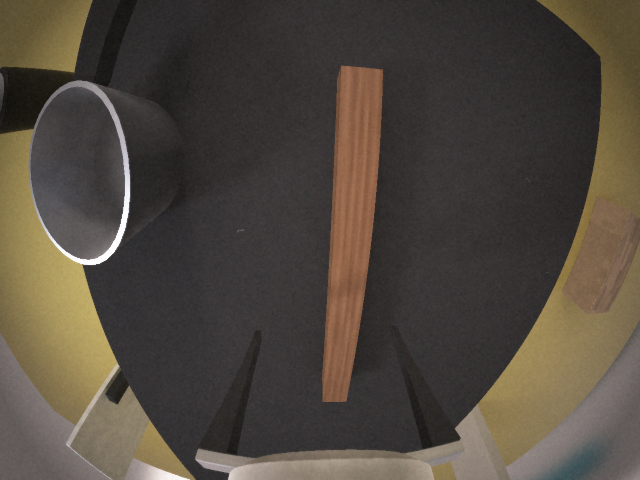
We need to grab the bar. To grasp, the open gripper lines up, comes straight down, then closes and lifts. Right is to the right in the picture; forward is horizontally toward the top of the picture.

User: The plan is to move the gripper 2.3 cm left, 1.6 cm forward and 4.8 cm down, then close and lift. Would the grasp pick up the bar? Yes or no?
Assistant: No

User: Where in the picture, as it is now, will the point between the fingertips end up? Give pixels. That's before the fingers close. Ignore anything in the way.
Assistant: [292, 271]

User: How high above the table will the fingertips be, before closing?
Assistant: 0.6 cm
